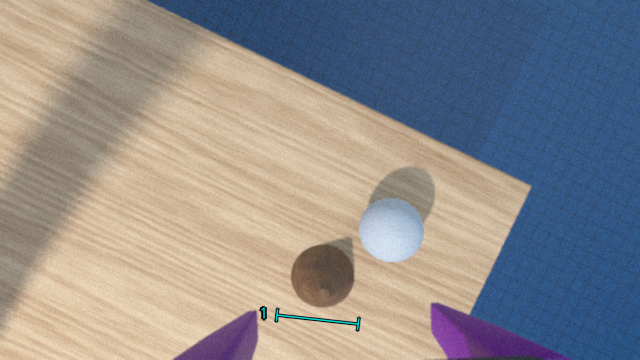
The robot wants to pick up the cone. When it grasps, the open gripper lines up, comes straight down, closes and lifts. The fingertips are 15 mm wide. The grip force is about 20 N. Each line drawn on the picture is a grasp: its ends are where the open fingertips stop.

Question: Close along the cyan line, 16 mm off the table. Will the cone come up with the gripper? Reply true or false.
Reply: false

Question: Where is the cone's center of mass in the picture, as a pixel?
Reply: (323, 280)
